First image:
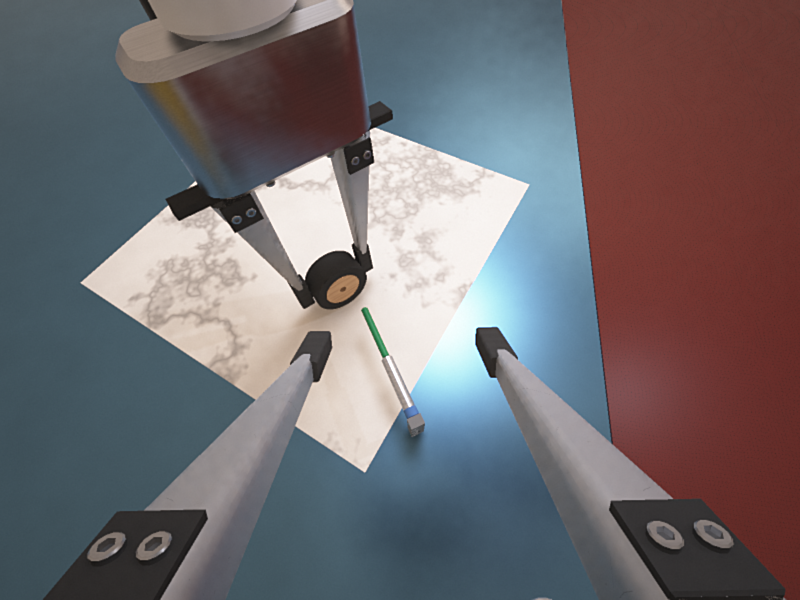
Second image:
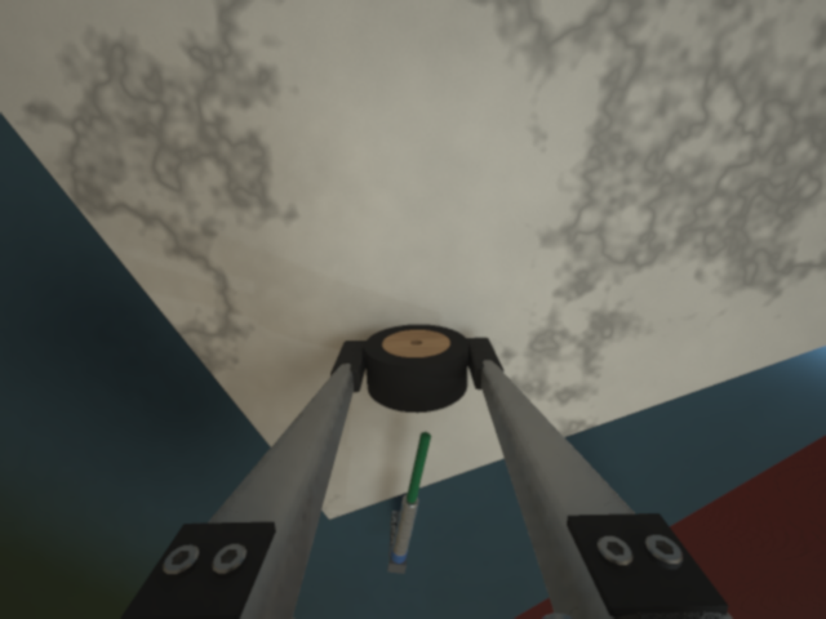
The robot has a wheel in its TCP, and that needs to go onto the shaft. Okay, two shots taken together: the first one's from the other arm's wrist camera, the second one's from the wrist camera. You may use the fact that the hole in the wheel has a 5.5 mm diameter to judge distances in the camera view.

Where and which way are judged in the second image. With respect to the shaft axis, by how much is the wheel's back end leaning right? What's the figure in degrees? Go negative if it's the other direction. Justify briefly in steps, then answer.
Leading end at (417, 385)
20 mm back along its center line: (416, 343)
If it were straight, that would be at (425, 345)
The difference has a component of 9.5 px left
At about 2.37 px/mm, that's 9.5 / 2.37 = 4.0 mm
Its back end leans asin(4.0 / 20) = 12° that way, so its leading end points right
Answer: -12

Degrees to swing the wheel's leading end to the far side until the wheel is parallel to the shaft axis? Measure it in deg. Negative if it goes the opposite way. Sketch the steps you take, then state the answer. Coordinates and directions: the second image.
Leading end at (417, 385)
20 mm back along its center line: (416, 343)
If it were straight, that would be at (425, 345)
The difference has a component of 1.0 px to the far side
At about 1.1 px/mm, that's 1.0 / 1.1 = 0.9 mm
Its back end leans asin(0.9 / 20) = 3° that way, so its leading end points to the near side
Answer: 3
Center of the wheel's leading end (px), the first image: (343, 289)
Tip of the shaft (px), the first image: (364, 308)
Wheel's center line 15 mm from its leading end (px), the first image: (333, 276)
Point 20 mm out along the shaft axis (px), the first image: (354, 287)
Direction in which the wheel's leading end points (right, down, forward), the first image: [0.57, 0.67, -0.47]
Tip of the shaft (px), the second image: (426, 434)
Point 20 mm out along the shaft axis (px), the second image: (434, 398)
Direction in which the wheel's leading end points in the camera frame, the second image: [0.03, 0.95, 0.32]
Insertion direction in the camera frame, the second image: [-0.17, 0.91, 0.38]
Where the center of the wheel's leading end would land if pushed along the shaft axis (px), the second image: (408, 427)
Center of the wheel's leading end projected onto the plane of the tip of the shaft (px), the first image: (354, 314)

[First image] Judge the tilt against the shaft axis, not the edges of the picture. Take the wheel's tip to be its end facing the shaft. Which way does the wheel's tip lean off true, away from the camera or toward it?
Toward

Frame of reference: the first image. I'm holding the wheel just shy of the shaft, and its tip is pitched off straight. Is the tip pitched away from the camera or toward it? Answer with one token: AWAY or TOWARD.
TOWARD
